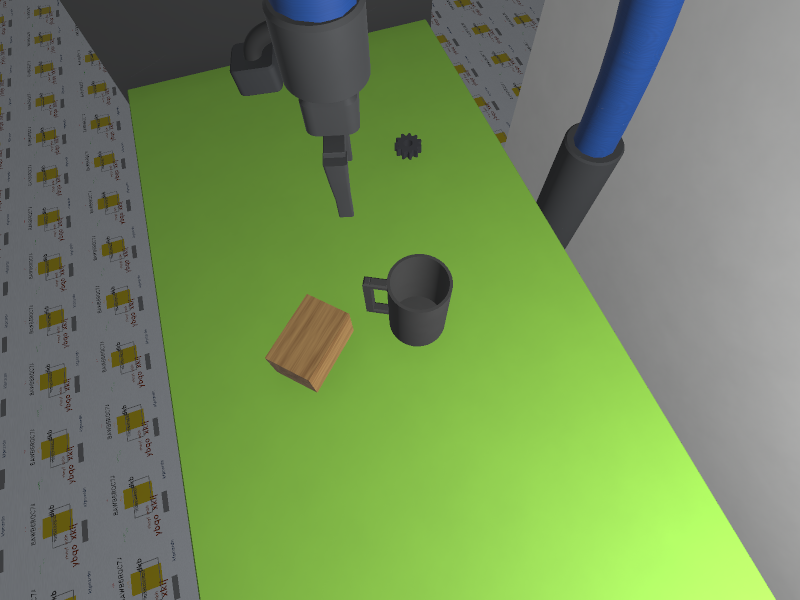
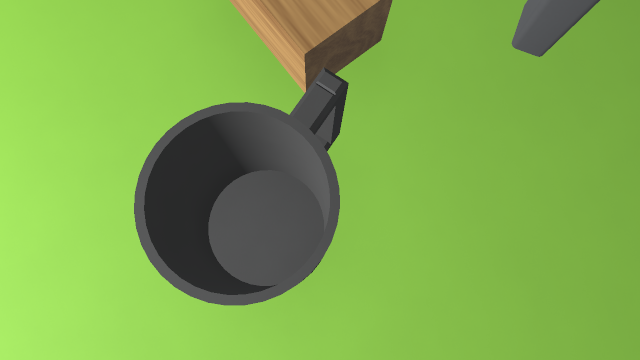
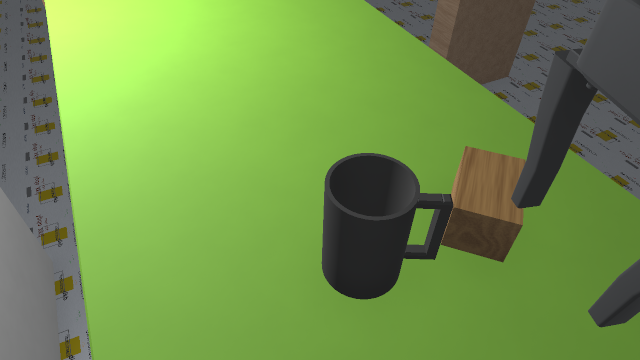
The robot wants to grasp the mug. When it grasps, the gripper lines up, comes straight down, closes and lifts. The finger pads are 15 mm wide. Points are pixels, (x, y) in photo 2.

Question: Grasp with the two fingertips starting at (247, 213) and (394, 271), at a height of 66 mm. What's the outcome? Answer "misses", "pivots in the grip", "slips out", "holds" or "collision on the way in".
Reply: holds
